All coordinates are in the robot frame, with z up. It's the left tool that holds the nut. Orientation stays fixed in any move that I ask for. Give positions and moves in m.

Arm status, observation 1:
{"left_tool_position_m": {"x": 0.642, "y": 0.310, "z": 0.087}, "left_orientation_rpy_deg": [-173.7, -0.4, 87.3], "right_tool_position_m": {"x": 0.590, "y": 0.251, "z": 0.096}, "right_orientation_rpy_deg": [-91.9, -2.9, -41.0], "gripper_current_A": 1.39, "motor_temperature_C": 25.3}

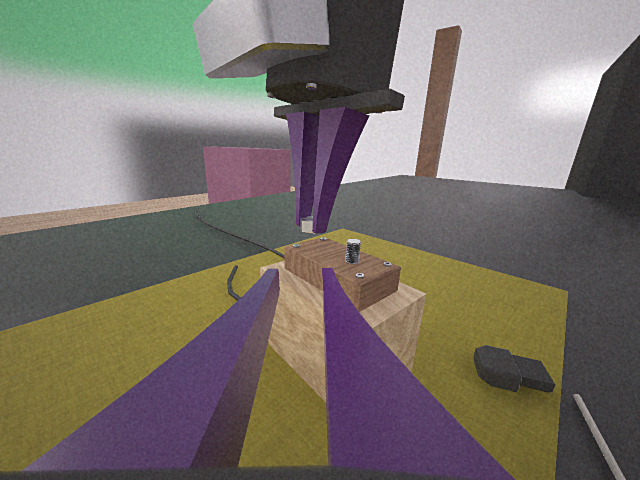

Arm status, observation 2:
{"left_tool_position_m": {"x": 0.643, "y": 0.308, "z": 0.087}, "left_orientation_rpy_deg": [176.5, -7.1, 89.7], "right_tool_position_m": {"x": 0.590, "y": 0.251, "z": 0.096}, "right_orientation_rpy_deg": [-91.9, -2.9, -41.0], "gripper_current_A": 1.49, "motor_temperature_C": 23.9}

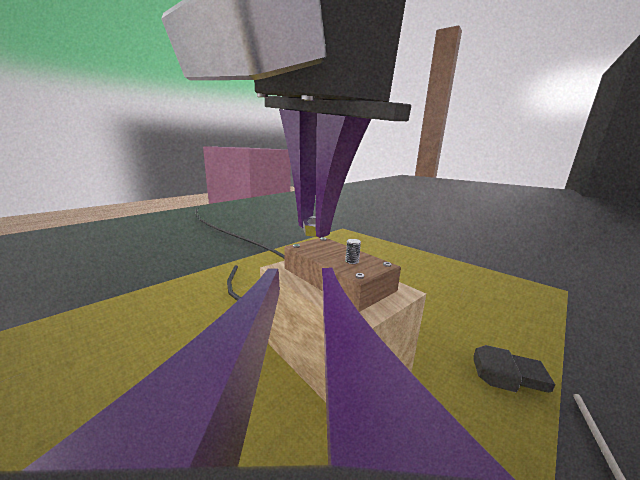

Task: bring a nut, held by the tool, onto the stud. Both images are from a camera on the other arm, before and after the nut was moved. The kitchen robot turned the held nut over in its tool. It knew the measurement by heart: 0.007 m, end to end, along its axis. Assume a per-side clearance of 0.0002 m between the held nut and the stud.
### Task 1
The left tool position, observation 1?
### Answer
{"x": 0.642, "y": 0.310, "z": 0.087}
